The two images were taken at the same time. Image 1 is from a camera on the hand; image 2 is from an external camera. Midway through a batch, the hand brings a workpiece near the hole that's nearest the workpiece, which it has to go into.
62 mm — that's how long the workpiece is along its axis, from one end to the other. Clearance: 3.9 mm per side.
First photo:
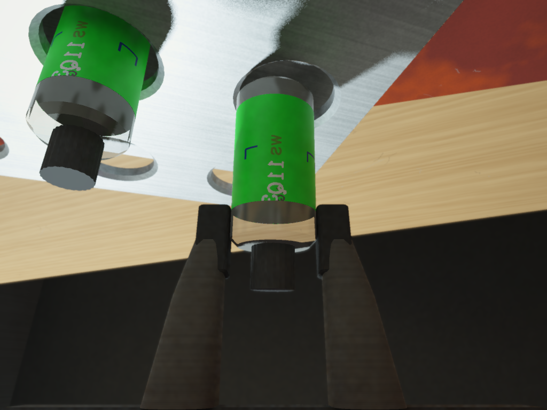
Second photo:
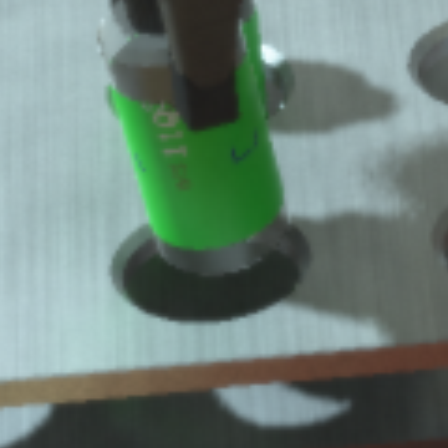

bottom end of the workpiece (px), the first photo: [275, 96]
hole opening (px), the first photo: [286, 102]
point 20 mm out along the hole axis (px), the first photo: [287, 151]
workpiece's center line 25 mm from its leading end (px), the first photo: [274, 166]
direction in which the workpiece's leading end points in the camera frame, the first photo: [0.01, -0.95, 0.30]
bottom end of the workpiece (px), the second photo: [226, 237]
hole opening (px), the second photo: [210, 262]
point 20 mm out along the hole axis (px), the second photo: [200, 171]
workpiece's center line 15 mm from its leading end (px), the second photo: [208, 172]
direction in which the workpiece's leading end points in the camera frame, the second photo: [0.18, 0.74, 0.64]
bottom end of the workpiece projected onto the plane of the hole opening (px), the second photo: [226, 244]
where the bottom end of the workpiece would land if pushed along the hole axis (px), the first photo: [275, 92]
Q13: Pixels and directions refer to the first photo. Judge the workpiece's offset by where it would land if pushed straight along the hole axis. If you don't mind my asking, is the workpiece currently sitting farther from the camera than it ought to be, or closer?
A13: closer
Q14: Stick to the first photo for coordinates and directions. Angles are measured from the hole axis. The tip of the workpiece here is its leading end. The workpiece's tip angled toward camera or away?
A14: toward
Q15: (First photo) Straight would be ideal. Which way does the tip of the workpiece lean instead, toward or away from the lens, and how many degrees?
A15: Toward the lens, 7.6°
